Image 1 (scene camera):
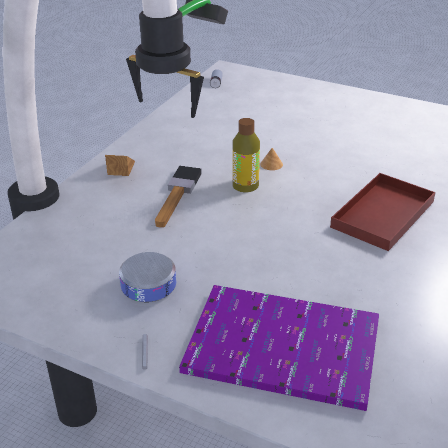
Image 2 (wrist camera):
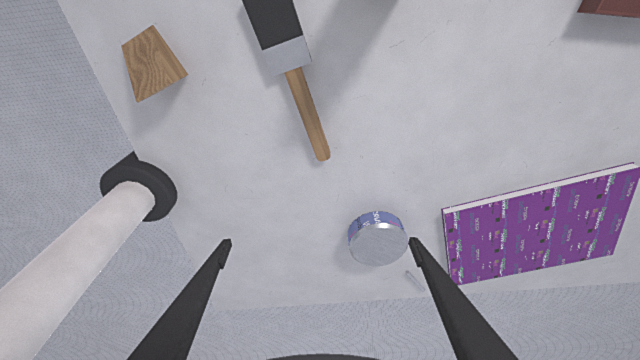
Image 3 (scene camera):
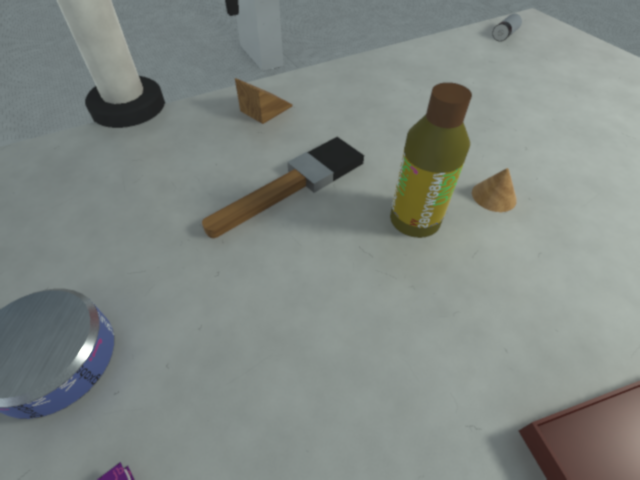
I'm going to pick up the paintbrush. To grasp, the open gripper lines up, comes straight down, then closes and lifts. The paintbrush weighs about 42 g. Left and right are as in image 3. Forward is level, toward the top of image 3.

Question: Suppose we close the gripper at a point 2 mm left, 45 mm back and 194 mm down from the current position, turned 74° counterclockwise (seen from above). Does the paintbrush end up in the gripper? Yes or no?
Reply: No
